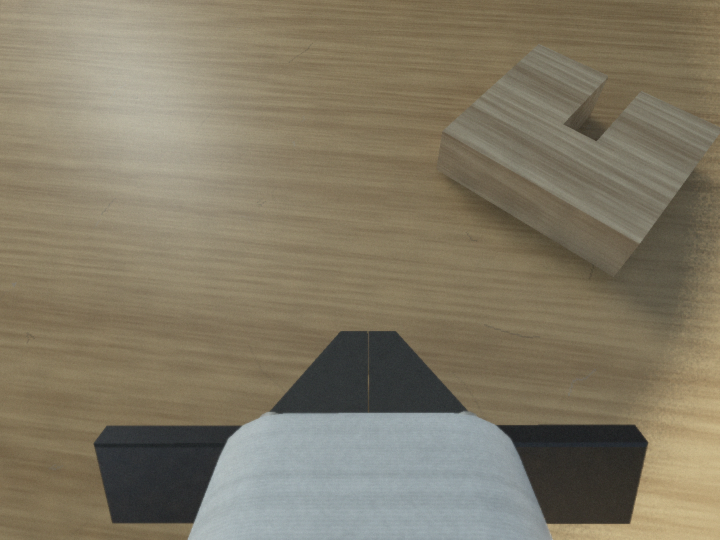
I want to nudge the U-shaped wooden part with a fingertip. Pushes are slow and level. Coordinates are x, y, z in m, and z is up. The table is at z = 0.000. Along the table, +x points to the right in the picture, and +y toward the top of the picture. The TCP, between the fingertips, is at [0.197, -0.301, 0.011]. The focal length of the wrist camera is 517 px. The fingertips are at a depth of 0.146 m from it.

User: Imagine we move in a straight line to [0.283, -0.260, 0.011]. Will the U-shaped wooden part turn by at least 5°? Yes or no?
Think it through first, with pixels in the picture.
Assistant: The push goes from [368, 341] to [635, 221].
In the picture, it goes mostly right.
The center of mass is at [570, 152].
The push's line passes below the center of mass.
Pushing right, below the center of mass, turns it counterclockwise.
Answer: Yes
